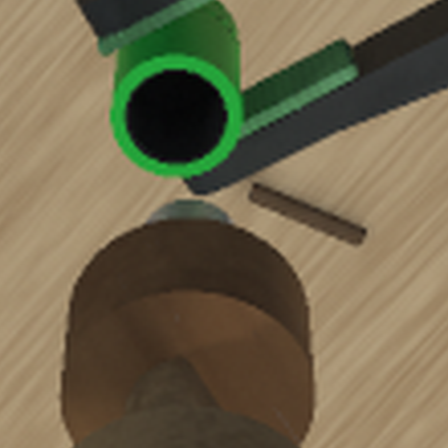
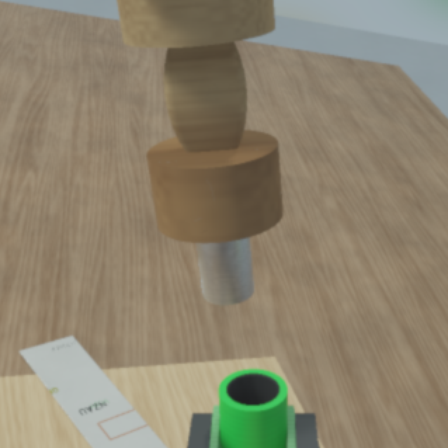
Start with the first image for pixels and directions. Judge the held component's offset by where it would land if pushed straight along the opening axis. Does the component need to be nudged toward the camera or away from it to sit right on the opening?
Toward it
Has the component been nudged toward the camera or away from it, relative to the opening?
Away from it
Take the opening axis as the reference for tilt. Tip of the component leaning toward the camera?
Yes
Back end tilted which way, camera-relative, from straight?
Away from the camera.
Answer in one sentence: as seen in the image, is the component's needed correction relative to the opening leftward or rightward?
Its needed correction is leftward.
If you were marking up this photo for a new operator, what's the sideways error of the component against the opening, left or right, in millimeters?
Right, 1.8 mm
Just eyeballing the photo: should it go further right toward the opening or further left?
It should go further left.
